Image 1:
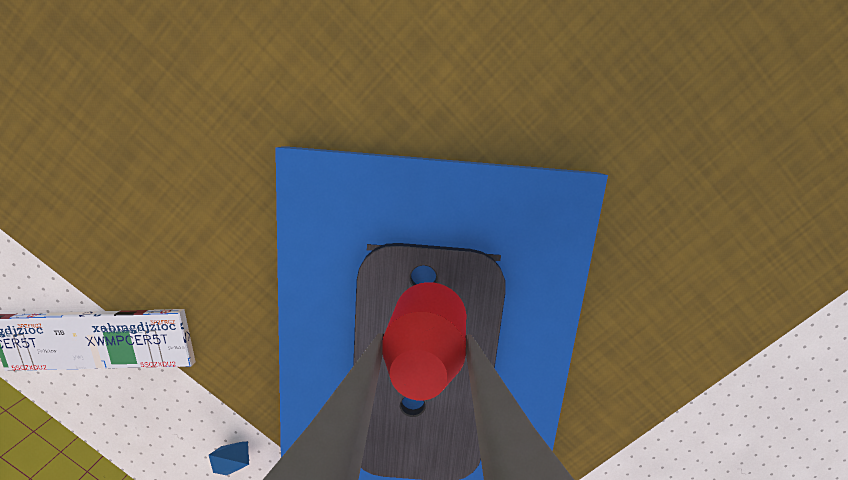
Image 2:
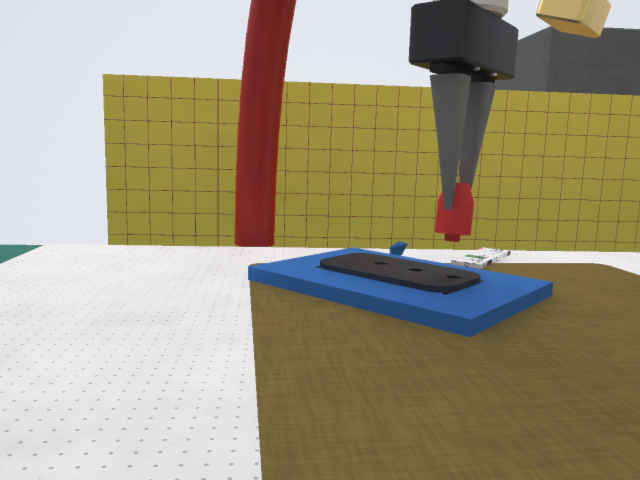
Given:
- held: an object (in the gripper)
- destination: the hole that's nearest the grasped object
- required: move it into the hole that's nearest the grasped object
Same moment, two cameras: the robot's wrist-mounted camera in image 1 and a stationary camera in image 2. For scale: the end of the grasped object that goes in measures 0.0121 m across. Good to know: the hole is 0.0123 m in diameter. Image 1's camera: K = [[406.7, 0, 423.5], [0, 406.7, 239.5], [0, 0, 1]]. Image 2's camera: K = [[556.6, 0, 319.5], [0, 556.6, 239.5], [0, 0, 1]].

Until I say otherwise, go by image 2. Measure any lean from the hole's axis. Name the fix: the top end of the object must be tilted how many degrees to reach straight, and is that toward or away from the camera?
5 degrees toward the camera
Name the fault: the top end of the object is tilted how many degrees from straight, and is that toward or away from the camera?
5 degrees away from the camera
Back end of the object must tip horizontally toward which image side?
Left
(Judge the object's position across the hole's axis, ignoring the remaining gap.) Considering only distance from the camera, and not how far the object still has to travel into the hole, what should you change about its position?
Move it farther from the camera
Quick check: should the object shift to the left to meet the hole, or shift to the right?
It should shift to the right.
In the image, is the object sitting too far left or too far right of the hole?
Left
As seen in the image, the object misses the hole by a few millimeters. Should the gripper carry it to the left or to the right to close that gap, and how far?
To the right, 3 mm
